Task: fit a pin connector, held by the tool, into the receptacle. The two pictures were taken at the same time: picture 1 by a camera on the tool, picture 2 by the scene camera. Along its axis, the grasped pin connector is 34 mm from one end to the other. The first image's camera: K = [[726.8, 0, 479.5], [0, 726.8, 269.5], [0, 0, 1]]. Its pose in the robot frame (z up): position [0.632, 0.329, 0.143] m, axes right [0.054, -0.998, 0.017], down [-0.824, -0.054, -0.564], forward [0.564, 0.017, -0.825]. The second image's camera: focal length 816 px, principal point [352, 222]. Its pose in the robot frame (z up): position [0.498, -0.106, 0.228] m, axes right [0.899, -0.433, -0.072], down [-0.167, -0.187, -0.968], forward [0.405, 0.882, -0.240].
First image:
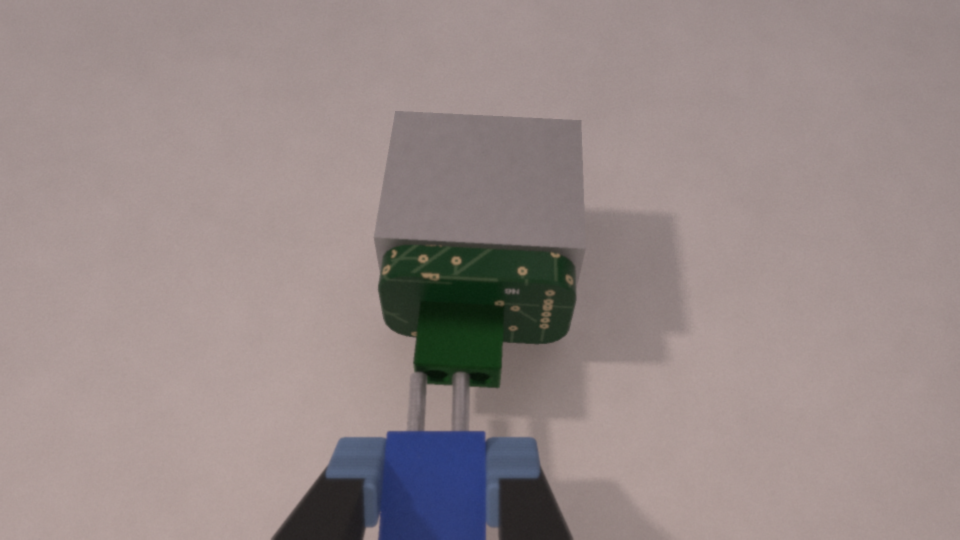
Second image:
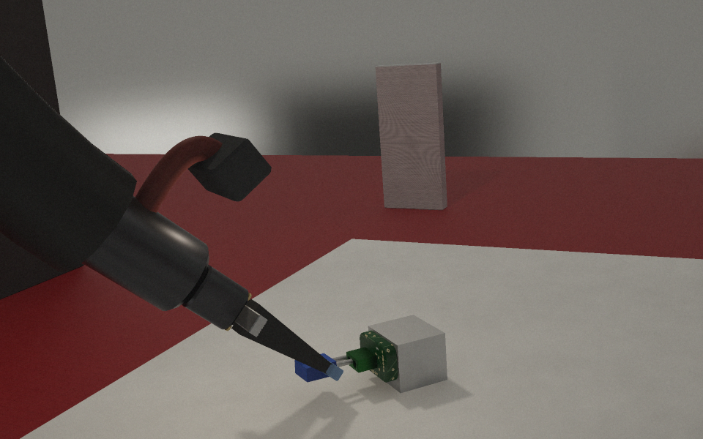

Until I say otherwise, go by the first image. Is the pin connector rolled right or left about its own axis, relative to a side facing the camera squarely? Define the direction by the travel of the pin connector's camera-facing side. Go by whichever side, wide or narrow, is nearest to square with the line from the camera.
left

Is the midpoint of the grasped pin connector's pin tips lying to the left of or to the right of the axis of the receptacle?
left

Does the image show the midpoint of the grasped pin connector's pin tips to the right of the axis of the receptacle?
no

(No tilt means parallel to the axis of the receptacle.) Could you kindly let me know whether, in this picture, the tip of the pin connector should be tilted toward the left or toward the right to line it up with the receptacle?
The tip should be tilted toward the right.

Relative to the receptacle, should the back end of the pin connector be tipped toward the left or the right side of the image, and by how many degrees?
Toward the left side, 3 degrees

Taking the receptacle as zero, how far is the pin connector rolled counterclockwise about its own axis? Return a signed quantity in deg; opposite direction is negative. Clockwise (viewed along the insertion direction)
1

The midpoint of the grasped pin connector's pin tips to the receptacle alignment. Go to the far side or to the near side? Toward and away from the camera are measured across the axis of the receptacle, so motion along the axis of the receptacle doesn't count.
far side

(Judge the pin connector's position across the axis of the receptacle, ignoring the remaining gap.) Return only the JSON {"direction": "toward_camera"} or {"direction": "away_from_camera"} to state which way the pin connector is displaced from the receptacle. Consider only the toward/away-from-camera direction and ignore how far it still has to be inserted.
{"direction": "toward_camera"}
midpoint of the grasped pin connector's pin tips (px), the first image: [439, 376]
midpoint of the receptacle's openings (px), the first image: [457, 377]
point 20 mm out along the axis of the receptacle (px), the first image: [449, 481]
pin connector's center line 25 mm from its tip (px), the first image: [435, 508]
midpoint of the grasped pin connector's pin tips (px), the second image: [348, 359]
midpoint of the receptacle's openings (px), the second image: [351, 362]
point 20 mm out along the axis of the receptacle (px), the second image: [323, 369]
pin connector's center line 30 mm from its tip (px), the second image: [306, 369]
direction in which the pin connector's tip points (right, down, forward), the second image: [0.88, -0.14, 0.46]
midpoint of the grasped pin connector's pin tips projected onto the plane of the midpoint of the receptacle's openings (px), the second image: [349, 359]
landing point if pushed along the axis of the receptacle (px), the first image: [440, 374]

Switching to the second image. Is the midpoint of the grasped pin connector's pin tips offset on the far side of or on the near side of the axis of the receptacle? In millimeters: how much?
far side, 2.5 mm
